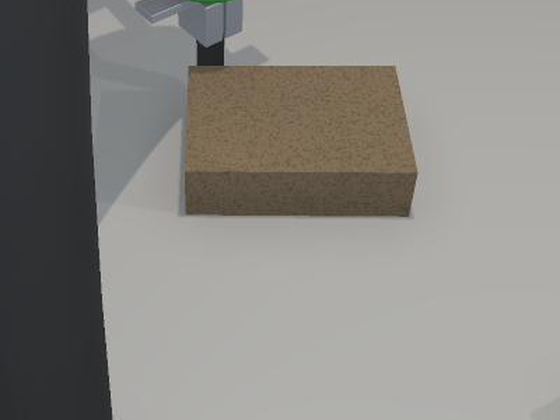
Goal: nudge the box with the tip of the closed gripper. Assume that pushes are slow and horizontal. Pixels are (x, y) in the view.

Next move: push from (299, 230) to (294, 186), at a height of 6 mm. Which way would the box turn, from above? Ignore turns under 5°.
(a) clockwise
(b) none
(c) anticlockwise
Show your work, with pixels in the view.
In the view, it goes mostly up.
The center of mass is at (293, 138). Projected to the push's height, it's at (292, 152).
The push's line passes through the center of mass.
Pushing up, through the center of mass, slides it with almost no turn.
Answer: b
